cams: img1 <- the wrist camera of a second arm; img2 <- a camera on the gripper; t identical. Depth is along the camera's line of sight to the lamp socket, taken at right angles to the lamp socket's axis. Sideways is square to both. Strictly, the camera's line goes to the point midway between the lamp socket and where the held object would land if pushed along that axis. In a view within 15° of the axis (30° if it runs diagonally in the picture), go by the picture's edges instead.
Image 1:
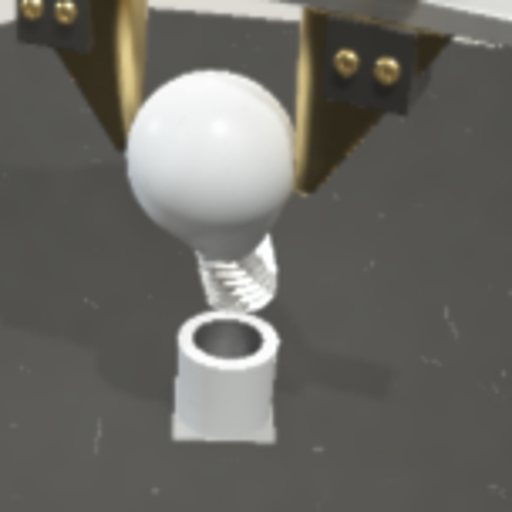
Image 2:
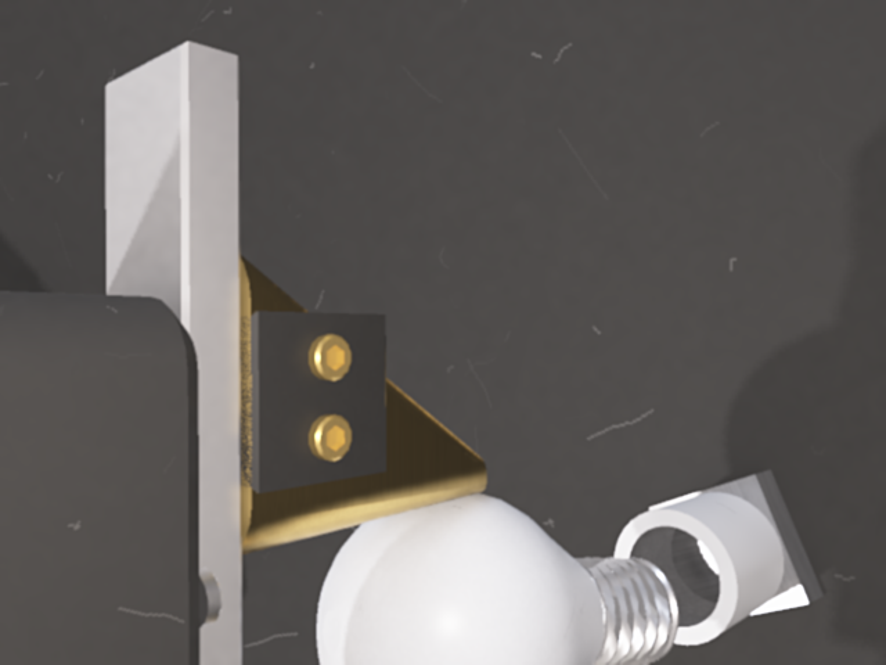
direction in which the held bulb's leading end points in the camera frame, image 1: [0.25, 0.68, 0.69]
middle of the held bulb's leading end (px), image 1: (242, 291)
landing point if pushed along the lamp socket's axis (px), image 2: (679, 590)
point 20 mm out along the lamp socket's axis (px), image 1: (232, 267)
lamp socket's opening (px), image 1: (228, 338)
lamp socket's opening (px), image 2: (672, 576)
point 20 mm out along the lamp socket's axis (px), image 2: (613, 604)
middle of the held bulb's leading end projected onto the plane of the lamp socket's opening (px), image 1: (238, 338)
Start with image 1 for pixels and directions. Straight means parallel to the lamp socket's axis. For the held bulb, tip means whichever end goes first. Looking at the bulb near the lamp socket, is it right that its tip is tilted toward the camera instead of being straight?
No
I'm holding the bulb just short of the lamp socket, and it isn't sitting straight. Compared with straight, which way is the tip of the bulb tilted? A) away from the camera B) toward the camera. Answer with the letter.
A
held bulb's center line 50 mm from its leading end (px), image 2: (377, 628)
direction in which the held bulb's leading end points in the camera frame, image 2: [0.83, 0.14, 0.54]
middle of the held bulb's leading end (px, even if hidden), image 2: (641, 609)
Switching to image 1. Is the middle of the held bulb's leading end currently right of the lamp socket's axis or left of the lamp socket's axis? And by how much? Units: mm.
right, 2.5 mm
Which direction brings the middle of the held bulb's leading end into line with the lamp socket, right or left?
left
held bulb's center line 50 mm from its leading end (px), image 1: (202, 113)
